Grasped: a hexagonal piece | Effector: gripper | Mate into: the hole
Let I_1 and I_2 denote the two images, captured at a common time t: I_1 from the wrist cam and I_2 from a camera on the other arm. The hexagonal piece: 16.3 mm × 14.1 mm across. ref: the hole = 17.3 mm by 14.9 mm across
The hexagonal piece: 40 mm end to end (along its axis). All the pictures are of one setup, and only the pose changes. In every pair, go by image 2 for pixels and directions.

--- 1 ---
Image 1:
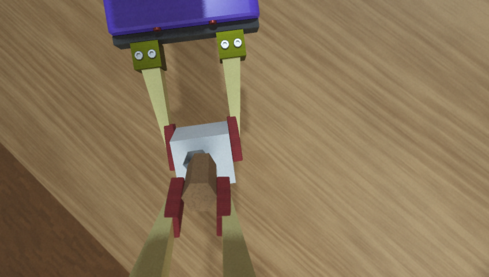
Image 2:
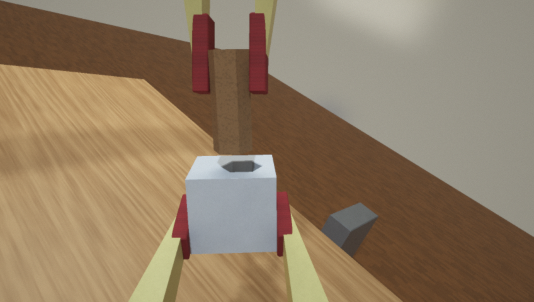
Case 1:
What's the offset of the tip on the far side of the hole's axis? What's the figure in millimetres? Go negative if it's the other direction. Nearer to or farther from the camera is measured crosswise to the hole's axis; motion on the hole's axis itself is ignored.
-1

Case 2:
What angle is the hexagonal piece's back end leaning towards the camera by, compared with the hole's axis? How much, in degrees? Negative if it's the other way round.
-0.6

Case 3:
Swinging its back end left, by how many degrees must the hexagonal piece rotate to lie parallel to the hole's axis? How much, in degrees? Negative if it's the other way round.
-0.7

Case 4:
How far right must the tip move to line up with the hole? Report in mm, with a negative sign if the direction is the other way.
+3
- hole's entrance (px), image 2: (241, 166)
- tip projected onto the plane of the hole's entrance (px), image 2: (233, 167)

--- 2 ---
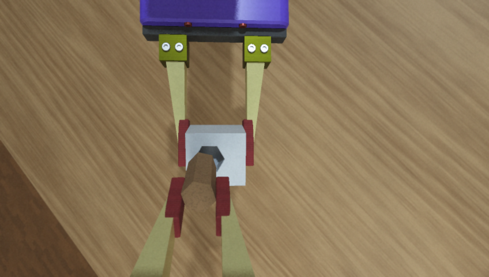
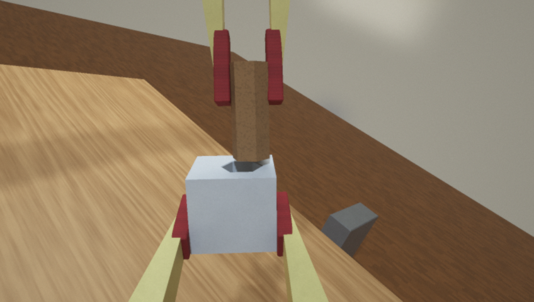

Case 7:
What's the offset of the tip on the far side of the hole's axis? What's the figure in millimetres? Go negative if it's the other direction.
+3

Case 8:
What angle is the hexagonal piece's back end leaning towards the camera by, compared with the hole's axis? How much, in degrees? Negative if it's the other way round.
-5.6

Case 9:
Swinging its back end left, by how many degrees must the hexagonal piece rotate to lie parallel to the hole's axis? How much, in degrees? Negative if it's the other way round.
-0.3

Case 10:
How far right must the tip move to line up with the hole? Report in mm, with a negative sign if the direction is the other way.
-4
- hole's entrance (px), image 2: (241, 166)
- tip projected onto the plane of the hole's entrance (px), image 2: (251, 163)

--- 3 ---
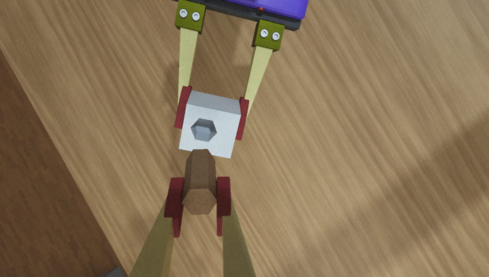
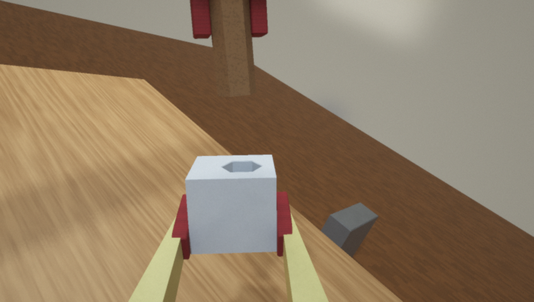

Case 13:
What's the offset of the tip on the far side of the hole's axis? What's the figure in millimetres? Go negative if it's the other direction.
+6

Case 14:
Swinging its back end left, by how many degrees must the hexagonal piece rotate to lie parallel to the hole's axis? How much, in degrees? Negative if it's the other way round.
-3.5

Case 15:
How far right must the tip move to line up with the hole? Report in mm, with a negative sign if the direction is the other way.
+1
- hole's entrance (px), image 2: (241, 166)
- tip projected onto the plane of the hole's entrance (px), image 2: (239, 161)

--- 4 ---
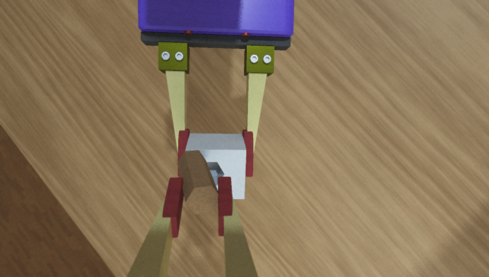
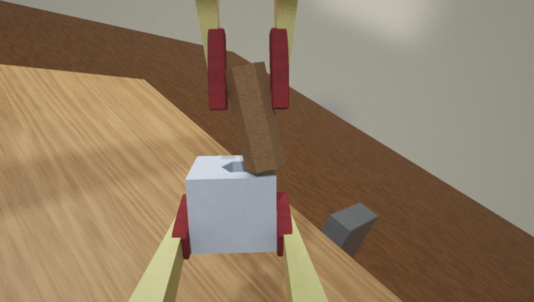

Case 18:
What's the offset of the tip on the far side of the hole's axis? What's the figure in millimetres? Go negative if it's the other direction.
-9

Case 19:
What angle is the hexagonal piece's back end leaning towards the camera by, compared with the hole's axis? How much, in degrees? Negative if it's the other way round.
-4.7

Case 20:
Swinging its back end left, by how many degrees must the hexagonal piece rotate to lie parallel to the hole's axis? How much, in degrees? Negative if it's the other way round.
-11.6

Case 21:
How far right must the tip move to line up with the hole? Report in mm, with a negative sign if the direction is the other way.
-10
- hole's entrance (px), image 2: (241, 166)
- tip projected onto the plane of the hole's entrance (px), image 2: (266, 172)

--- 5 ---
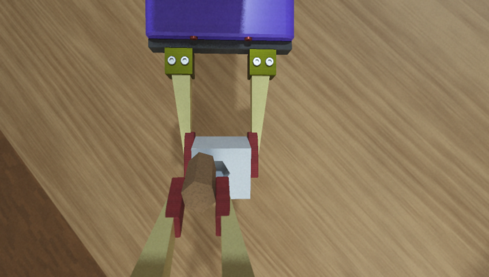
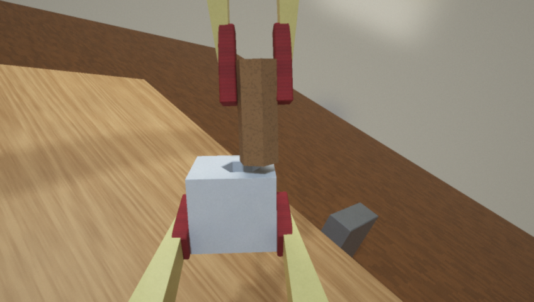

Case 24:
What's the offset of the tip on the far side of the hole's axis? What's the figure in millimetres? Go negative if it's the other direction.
-6

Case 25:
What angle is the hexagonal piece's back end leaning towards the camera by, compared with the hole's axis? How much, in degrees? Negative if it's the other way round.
-3.6

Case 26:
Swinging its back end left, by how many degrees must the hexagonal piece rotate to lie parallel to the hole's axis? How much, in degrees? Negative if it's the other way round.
-0.8

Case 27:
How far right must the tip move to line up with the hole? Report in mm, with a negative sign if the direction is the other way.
-7
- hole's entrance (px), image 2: (241, 166)
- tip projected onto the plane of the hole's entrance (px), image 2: (259, 170)
